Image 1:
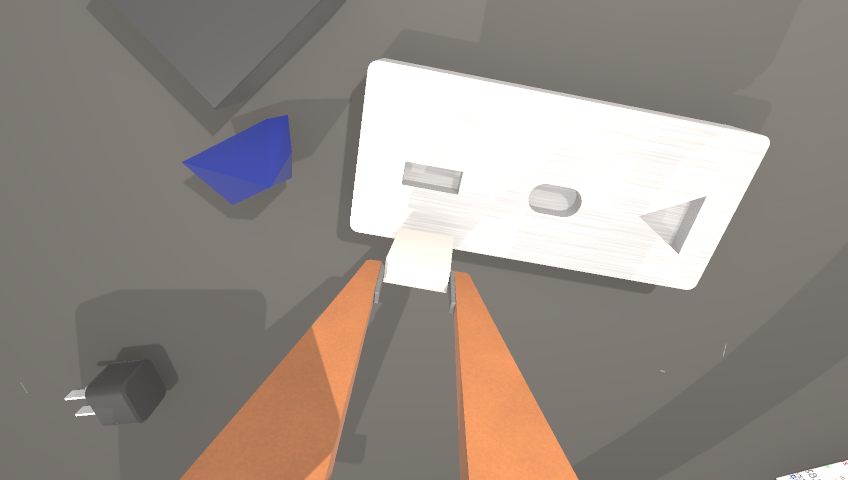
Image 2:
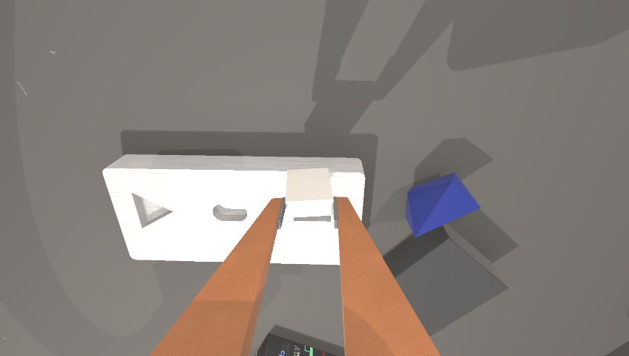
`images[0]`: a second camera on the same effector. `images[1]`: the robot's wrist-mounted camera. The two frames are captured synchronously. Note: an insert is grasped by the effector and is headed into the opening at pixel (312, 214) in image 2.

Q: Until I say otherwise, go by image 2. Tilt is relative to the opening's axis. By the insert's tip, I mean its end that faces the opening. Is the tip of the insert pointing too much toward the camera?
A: Yes

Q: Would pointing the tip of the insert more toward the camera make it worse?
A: Yes

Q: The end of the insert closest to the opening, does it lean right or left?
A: It leans left.

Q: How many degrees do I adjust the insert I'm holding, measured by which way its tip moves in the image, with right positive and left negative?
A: 5°

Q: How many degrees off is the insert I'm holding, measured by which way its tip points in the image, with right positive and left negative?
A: -5°

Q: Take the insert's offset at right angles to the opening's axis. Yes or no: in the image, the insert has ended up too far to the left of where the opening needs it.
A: Yes

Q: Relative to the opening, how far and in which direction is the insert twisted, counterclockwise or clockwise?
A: It's twisted 2° counterclockwise.

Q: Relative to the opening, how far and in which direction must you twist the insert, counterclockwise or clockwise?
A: Twist it 2° clockwise.

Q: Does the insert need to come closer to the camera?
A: No.
